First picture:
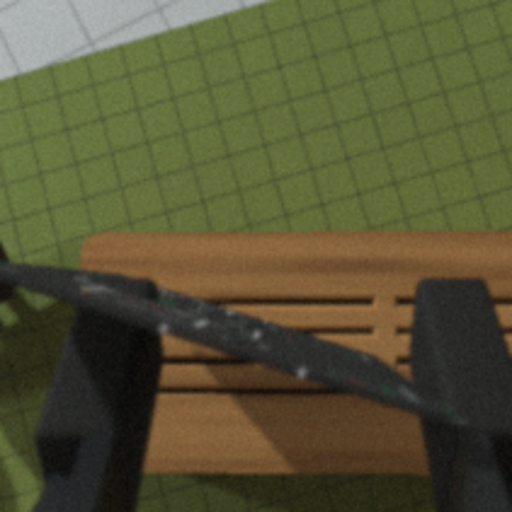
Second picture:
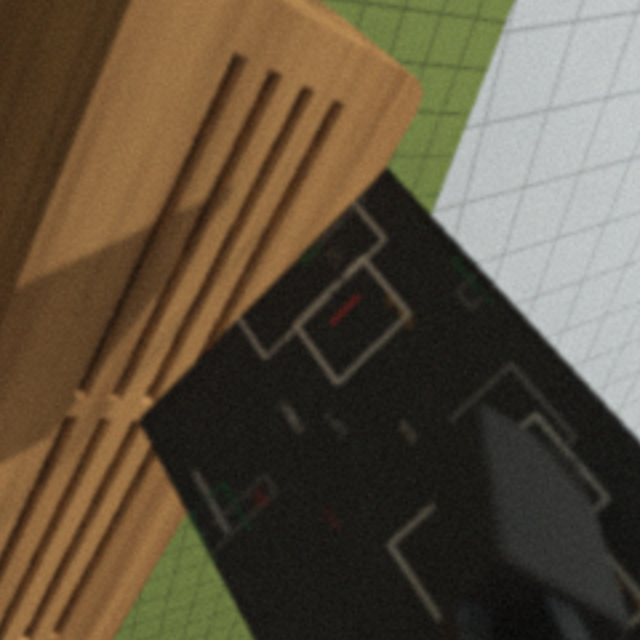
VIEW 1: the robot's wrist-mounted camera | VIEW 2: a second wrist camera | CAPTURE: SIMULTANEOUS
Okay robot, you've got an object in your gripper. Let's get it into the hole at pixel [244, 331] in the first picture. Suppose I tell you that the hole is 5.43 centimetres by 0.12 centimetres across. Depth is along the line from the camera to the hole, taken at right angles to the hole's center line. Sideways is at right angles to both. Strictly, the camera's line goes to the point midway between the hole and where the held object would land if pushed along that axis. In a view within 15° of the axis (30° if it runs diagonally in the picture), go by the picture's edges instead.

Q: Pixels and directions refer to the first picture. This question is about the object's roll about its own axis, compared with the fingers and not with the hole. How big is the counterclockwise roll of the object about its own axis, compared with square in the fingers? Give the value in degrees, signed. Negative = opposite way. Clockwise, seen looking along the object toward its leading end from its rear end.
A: -18

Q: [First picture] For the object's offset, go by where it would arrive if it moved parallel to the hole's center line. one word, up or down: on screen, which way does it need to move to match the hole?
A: down

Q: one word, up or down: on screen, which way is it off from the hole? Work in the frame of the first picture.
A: up

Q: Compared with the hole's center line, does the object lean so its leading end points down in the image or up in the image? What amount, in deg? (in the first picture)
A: 6° up

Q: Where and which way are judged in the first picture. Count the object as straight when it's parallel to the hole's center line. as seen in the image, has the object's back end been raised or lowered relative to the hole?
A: it's been lowered.

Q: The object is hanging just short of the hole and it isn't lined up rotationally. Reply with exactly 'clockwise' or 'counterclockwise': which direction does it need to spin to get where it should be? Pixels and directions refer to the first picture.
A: counterclockwise

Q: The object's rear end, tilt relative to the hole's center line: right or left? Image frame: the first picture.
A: right

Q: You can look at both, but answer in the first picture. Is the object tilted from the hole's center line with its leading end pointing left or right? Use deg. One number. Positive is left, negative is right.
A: 2

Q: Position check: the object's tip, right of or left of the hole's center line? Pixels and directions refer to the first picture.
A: right

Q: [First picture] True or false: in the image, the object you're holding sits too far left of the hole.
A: False
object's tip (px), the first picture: (246, 316)
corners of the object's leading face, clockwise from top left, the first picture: (126, 275), (368, 353), (367, 357), (125, 279)
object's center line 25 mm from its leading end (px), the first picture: (239, 320)
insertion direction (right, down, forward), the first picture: [0.04, 0.15, 0.99]
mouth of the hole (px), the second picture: (220, 259)
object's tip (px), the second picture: (257, 299)
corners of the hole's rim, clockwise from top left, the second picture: (299, 98), (305, 101), (154, 394), (148, 394)
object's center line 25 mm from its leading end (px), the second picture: (333, 408)
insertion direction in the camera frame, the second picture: [-0.59, -0.69, 0.43]
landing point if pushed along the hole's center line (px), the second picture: (230, 268)
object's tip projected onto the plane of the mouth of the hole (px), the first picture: (250, 319)
